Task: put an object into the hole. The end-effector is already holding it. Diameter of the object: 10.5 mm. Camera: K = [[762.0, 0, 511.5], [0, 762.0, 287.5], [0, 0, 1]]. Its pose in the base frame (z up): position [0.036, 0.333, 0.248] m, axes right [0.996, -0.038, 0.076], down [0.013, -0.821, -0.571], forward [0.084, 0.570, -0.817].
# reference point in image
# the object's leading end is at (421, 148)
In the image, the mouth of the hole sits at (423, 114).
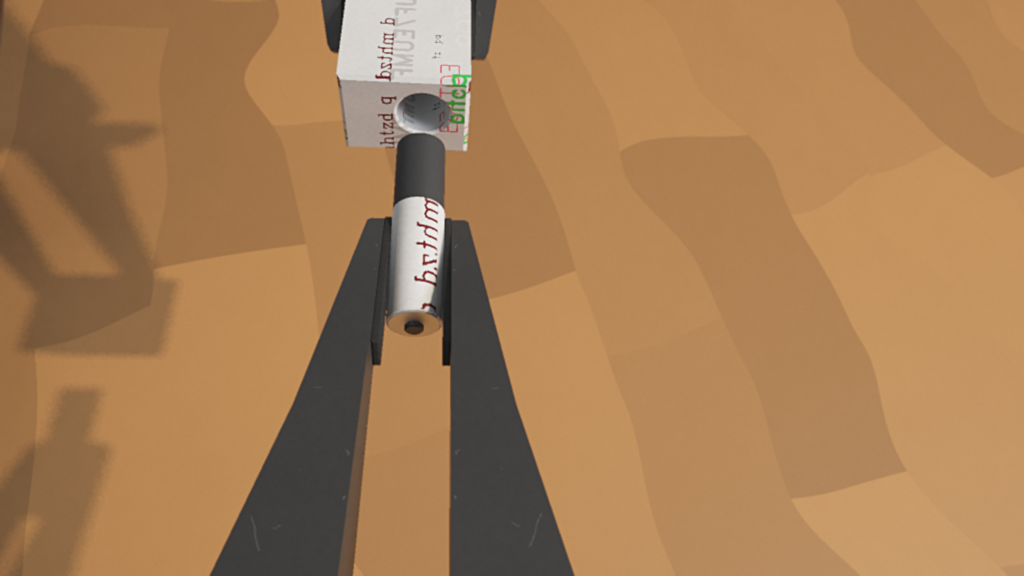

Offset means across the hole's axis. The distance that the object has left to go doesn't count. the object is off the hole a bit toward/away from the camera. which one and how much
toward, 3 mm
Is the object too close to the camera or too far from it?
Too close
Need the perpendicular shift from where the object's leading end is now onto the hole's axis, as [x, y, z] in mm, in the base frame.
[0.0, 0.1, -3.3]
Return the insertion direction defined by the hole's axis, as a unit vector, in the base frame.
[0.00, 1.00, 0.04]
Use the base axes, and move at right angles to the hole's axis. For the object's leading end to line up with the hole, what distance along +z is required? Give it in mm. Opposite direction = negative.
-3
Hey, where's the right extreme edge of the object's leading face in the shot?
(444, 149)
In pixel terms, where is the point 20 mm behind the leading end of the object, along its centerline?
(418, 221)
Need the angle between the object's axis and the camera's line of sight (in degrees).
47
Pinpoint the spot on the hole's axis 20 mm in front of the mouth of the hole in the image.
(420, 181)
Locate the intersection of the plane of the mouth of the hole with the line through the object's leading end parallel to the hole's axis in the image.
(422, 103)
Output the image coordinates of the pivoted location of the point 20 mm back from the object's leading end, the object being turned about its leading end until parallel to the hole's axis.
(418, 221)
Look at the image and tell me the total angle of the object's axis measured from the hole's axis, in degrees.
0
